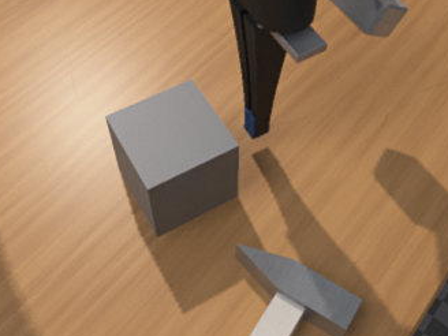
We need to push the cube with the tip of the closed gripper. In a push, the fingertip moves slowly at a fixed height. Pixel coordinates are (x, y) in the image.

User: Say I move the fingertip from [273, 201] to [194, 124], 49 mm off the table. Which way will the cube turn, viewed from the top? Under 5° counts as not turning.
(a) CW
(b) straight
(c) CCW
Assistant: c
